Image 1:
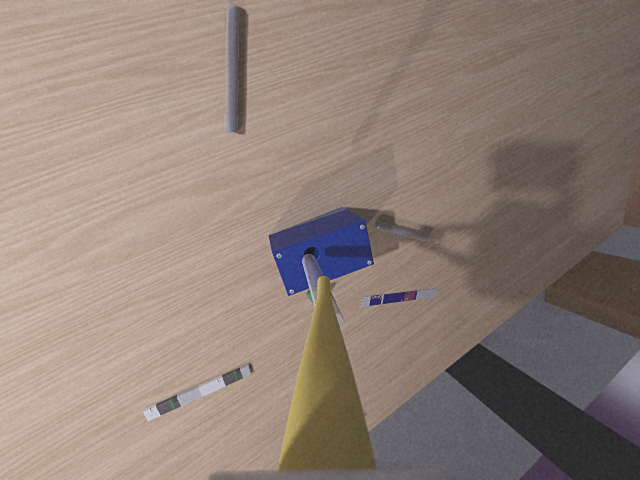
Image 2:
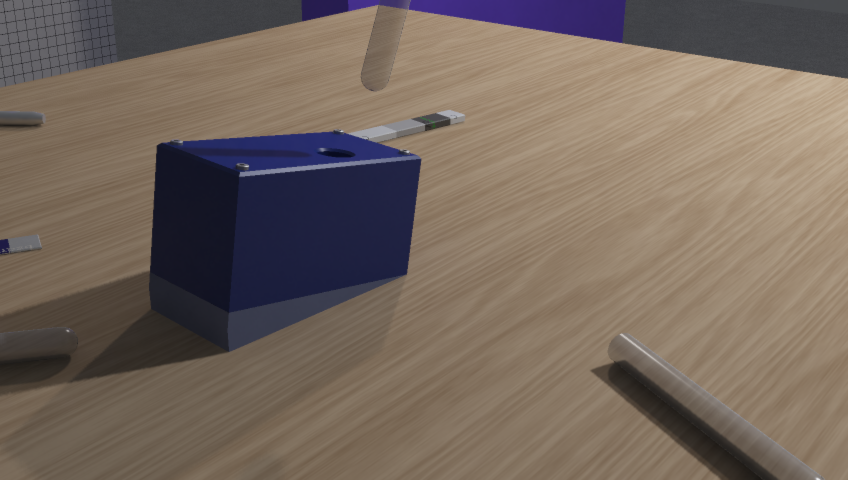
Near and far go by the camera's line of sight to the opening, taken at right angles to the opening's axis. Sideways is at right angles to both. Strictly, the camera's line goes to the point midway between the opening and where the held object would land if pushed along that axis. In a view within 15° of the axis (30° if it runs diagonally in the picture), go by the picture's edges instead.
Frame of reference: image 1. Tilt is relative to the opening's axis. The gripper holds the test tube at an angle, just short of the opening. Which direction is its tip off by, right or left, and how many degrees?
Right, 2 degrees
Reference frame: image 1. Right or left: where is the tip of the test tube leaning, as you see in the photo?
right
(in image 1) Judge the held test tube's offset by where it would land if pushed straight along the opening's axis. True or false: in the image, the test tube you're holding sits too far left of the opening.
True
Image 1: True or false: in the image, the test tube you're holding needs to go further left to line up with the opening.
False
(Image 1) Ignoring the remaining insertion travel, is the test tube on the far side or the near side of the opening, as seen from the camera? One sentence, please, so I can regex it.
It is on the near side.
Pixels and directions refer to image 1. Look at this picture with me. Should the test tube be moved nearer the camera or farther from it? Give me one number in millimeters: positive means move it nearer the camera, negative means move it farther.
-11.5 mm
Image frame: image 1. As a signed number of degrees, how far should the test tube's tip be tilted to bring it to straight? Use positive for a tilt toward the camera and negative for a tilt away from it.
+9°
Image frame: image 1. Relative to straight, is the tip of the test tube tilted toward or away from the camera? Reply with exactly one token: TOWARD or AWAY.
AWAY
